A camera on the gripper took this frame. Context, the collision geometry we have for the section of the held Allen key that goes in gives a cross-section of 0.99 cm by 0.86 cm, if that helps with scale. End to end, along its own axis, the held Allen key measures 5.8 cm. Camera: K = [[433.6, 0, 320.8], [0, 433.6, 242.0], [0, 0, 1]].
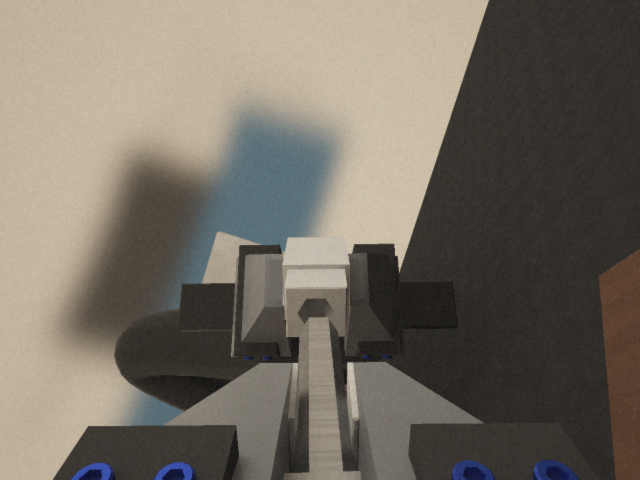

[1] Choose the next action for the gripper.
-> Swing the held Allen key's tail end 3 degrees away from the viewer, pivoting on its tip. Move the held Allen key 0.7 mm to the left and 0.8 mm away from the viewer. Then slide it straight in.
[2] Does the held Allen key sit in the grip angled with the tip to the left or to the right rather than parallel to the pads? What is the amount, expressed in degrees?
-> 2 degrees left
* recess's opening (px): [316, 313]
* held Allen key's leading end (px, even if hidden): [318, 331]
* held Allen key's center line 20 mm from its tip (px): [320, 376]
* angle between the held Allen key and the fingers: 4 degrees
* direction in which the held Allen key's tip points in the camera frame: [-0.03, -0.29, 0.96]
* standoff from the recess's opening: 11.0 mm
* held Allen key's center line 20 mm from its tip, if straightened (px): [318, 380]
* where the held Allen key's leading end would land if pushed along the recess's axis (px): [318, 310]
